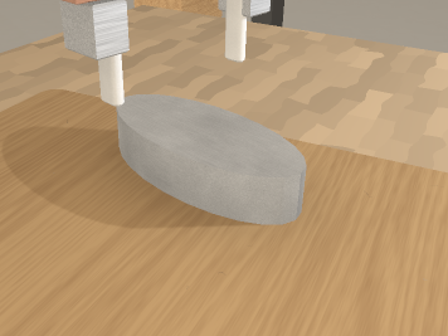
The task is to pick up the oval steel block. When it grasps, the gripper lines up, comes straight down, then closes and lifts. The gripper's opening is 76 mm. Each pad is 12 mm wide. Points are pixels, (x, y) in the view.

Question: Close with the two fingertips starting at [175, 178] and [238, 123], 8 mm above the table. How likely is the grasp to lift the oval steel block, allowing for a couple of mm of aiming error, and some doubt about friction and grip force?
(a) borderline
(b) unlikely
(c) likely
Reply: b
